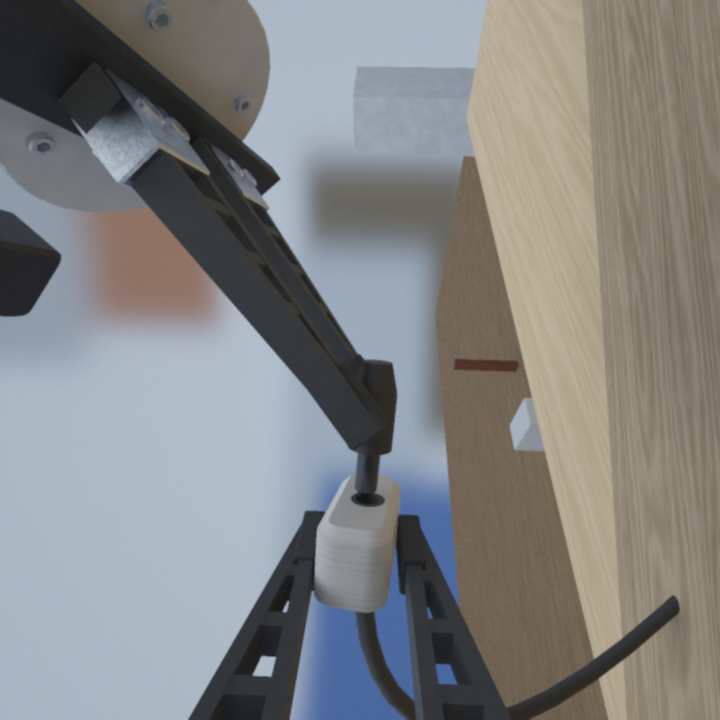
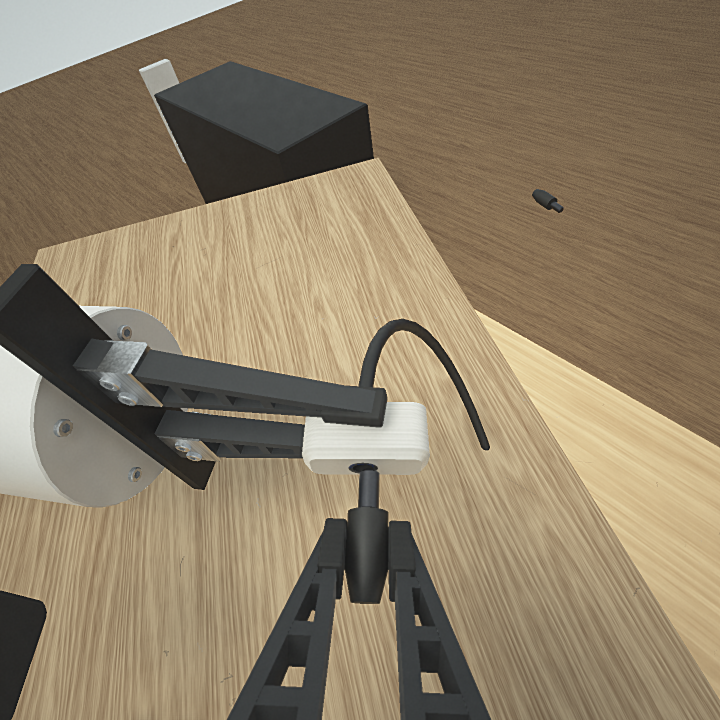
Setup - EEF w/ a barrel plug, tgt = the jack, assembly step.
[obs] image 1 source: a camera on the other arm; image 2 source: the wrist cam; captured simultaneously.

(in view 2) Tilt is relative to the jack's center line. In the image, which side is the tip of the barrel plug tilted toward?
Right
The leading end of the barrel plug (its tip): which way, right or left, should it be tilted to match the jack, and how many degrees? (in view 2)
Left, 2°
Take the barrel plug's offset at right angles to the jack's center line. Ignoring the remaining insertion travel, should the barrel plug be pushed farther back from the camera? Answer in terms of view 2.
Yes.
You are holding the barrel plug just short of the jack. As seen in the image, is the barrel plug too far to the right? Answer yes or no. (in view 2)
Yes
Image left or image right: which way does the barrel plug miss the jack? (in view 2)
Image right
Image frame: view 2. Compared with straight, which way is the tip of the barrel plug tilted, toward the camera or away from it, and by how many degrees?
Toward the camera, 2°
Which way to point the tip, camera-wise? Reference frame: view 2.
Away from the camera.
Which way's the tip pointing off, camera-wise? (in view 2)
Toward the camera.
